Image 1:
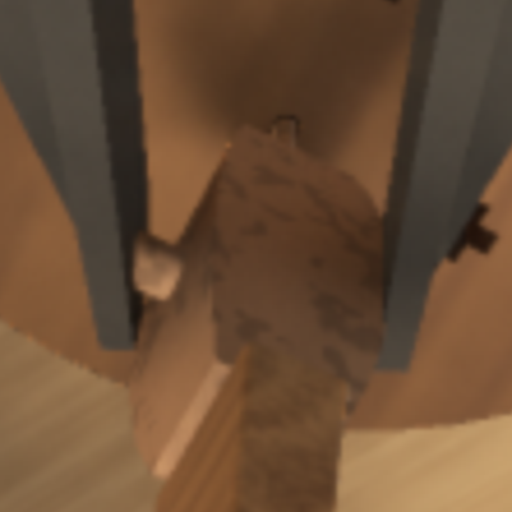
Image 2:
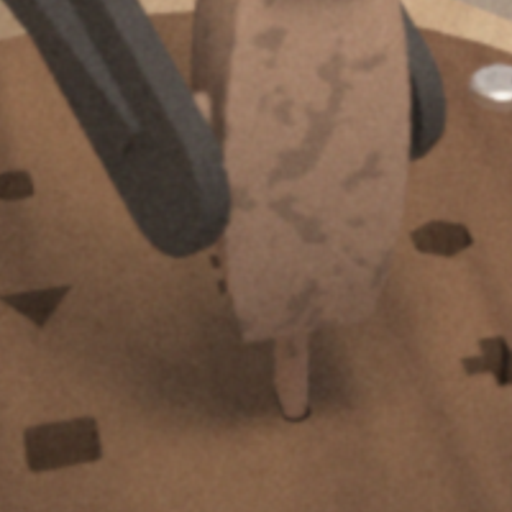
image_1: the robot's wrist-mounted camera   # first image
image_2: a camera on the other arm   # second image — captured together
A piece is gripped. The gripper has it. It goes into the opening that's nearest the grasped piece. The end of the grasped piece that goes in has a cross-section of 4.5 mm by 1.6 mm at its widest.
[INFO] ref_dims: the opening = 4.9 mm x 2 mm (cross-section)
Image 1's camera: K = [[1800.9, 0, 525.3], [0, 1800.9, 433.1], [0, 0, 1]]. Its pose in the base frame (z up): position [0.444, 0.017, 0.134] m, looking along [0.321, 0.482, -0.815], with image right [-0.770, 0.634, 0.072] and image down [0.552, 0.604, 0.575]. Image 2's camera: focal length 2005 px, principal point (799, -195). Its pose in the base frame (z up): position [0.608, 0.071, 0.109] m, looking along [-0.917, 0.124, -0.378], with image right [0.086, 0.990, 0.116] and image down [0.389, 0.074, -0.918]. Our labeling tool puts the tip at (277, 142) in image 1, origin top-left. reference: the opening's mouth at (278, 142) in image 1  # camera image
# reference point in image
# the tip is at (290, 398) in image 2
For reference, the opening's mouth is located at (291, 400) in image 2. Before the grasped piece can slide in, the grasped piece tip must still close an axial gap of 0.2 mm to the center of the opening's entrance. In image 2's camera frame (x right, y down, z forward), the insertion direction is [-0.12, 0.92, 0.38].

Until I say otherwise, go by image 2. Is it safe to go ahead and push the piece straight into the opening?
Yes. It's lined up and straight, so push it straight in.
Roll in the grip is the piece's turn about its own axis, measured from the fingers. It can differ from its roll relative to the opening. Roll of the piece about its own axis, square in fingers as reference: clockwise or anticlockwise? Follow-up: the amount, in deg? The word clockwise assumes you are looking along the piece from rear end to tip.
clockwise, 23°
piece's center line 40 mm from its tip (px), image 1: (248, 460)
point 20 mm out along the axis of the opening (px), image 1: (266, 278)
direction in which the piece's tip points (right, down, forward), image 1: [-0.07, -0.57, 0.82]
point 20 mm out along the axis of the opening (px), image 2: (297, 162)
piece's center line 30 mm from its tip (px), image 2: (299, 31)
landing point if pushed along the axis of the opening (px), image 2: (290, 400)
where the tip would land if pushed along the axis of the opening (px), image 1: (277, 142)
